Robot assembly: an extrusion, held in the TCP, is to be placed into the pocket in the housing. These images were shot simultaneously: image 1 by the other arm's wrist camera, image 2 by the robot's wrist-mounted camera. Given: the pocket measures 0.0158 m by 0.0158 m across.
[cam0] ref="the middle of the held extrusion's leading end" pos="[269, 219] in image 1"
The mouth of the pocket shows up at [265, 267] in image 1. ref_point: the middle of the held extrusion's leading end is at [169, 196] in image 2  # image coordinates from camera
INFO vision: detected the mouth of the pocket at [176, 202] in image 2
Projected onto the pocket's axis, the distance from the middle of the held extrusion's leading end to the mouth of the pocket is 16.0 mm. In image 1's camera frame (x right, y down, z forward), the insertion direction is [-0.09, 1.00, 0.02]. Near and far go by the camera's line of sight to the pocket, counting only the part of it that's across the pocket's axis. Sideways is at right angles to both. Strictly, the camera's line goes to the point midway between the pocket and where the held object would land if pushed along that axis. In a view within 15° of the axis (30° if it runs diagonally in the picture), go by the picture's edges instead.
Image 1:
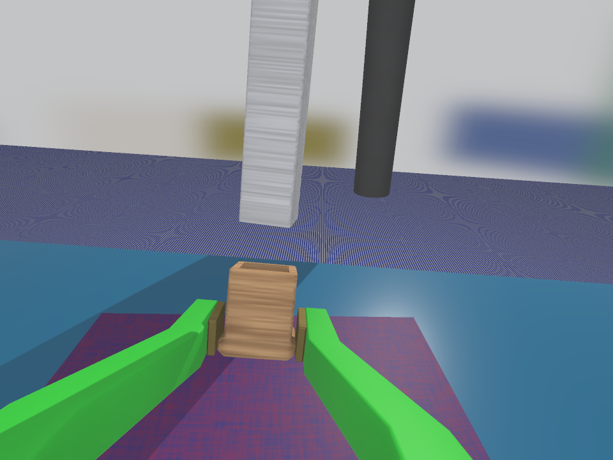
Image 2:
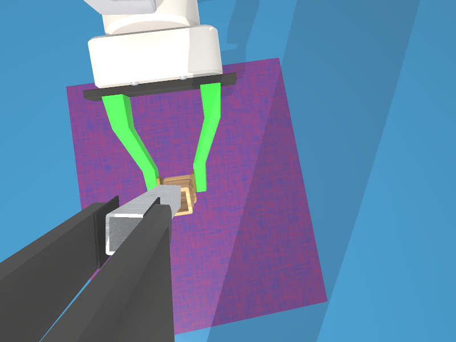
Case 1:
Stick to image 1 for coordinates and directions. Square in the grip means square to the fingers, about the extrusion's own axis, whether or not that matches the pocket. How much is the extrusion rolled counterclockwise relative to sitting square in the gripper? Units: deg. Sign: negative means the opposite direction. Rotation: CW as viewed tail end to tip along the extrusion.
+0.4

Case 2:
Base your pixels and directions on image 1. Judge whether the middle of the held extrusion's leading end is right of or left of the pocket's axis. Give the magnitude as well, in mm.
0.0 mm

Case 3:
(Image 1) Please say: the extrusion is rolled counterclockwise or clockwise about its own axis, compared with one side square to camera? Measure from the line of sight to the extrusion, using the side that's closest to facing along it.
clockwise

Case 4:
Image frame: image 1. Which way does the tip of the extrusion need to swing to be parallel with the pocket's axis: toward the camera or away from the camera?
toward

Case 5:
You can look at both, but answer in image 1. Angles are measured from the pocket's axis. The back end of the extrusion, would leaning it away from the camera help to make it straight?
Yes

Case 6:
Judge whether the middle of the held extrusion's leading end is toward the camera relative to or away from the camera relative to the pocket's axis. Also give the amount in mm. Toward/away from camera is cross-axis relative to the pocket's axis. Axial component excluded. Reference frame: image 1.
toward, 11.5 mm

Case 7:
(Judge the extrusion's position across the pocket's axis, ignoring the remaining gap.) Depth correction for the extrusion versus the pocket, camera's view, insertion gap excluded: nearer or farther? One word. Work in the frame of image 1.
farther

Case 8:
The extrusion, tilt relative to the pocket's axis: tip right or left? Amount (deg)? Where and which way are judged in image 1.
right, 0.7°

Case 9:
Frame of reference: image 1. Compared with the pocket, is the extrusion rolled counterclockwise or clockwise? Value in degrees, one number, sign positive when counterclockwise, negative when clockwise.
-9.3

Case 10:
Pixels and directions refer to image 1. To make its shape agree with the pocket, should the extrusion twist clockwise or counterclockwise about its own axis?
counterclockwise
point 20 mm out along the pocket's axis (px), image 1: [270, 207]
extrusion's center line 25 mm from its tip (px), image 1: [276, 134]
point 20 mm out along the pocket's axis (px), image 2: [172, 214]
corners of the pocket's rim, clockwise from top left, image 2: [163, 193], [185, 191], [188, 211], [167, 214]
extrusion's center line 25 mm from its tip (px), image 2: [161, 203]
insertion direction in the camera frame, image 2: [-0.07, -0.27, 0.96]
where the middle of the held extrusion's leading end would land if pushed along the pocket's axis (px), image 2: [172, 187]
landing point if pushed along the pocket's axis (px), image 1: [265, 272]

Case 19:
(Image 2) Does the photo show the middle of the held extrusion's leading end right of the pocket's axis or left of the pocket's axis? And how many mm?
left, 5.8 mm

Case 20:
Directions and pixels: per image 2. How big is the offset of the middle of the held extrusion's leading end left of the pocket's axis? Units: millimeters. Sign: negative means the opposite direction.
+5.8
